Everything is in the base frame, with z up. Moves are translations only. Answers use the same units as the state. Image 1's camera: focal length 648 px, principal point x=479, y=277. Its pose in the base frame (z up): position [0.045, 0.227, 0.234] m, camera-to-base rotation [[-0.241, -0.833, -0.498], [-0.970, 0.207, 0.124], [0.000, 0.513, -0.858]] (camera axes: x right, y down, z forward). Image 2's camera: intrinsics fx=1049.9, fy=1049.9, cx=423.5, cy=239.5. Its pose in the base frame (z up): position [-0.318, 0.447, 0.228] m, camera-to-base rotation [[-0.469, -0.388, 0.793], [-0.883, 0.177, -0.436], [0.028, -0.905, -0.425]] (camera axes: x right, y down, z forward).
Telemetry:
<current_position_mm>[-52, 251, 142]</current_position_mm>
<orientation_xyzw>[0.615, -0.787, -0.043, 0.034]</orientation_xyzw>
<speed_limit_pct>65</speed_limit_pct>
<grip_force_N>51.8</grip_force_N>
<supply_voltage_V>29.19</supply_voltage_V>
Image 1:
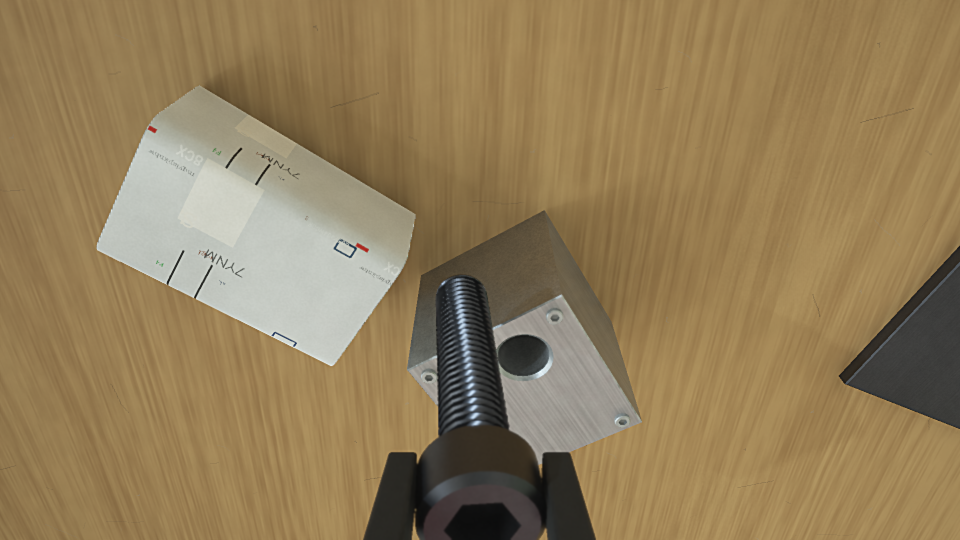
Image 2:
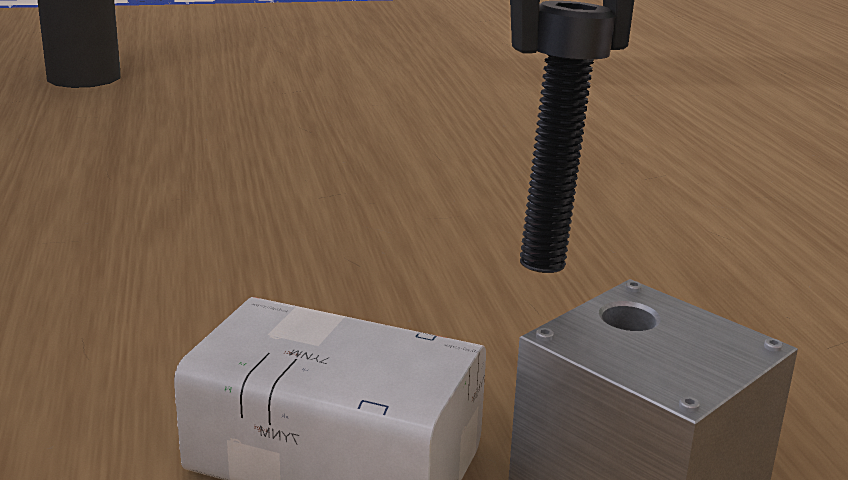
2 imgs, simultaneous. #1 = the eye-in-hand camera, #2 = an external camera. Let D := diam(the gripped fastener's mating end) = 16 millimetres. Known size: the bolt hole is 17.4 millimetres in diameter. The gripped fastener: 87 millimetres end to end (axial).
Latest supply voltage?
29.19 V

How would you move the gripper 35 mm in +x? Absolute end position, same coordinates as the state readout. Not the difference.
[-17, 251, 142]
